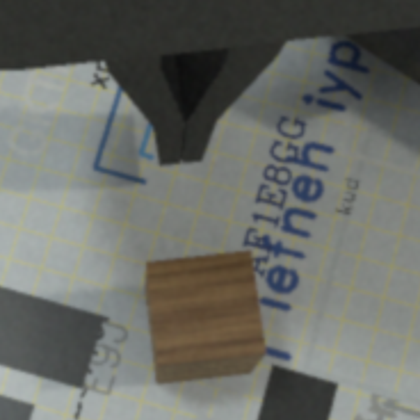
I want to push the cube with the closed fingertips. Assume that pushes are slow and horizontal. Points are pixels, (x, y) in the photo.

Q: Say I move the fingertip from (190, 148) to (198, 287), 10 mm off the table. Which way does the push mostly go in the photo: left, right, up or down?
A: down

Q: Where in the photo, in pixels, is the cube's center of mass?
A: (201, 321)

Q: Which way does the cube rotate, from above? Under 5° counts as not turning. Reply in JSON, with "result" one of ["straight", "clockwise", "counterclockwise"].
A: {"result": "straight"}
